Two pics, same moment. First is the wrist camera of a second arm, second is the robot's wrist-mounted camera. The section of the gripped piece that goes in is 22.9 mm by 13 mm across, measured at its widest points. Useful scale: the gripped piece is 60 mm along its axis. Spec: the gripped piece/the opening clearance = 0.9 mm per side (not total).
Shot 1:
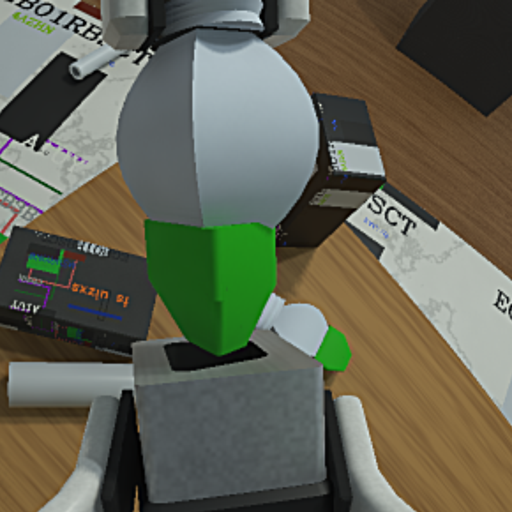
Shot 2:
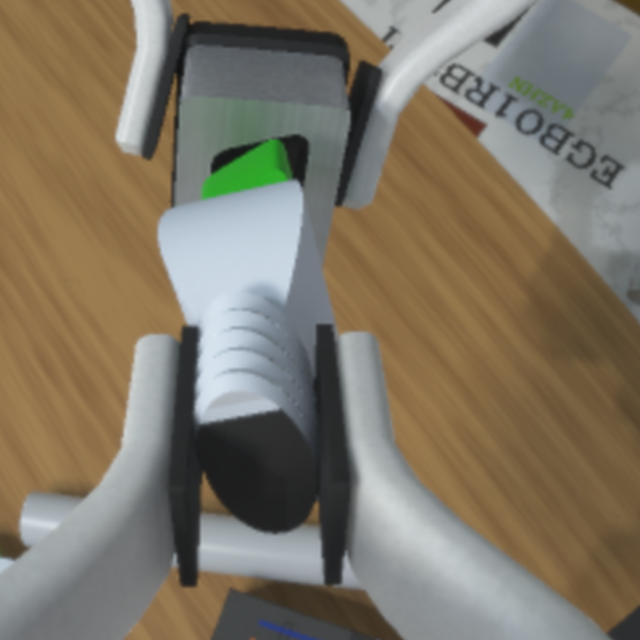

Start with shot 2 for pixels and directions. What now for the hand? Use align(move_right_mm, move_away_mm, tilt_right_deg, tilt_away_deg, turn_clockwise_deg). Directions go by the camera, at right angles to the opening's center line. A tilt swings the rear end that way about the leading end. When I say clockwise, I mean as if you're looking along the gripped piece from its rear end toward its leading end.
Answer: align(0.0, 3.9, 0, 7, 19)

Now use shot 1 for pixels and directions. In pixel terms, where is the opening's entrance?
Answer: (213, 351)

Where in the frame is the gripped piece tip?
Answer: (218, 343)

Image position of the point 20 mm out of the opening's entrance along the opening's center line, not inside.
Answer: (204, 224)

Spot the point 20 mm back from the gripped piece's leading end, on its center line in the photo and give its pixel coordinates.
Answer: (211, 209)

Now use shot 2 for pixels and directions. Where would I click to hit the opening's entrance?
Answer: (255, 196)

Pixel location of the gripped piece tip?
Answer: (255, 183)

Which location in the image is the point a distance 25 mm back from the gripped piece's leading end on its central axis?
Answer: (256, 275)

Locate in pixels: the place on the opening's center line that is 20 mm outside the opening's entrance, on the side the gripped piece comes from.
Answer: (255, 279)

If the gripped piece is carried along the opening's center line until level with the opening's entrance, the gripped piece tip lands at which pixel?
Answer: (255, 176)

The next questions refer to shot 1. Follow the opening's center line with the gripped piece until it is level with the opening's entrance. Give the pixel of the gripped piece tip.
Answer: (219, 356)

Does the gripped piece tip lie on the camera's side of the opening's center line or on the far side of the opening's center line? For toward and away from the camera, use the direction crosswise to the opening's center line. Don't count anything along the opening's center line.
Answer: camera's side

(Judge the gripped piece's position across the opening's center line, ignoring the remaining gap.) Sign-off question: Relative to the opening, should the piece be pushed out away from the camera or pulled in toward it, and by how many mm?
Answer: Out away from the camera, 4 mm
